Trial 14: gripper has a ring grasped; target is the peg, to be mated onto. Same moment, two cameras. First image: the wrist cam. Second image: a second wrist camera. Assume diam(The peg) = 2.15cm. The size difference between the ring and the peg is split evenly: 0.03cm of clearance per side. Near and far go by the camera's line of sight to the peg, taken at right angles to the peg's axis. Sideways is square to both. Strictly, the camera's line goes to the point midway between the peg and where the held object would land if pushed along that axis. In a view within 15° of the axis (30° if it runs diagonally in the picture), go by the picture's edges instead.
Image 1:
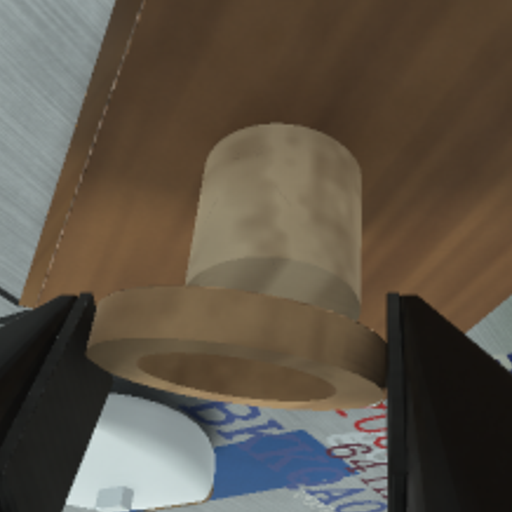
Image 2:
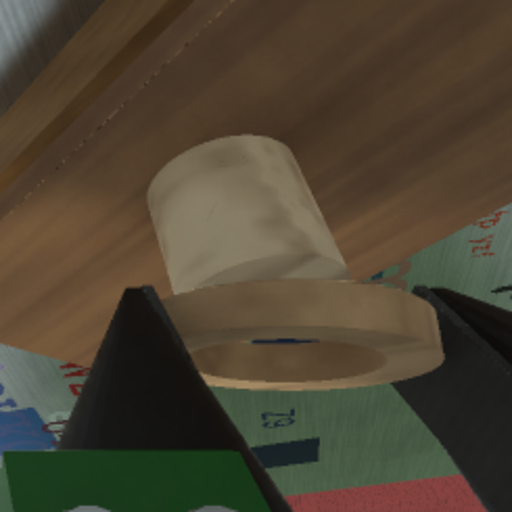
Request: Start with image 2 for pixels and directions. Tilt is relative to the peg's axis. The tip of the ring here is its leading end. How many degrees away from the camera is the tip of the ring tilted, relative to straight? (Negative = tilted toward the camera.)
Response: -9.6°

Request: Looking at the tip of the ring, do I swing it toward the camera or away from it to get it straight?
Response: Away

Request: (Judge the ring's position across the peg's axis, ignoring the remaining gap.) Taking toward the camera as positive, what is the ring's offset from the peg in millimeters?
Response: 4.8 mm

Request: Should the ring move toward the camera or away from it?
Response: away

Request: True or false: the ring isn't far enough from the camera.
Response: True

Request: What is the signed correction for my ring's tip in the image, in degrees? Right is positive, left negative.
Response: -13.4°
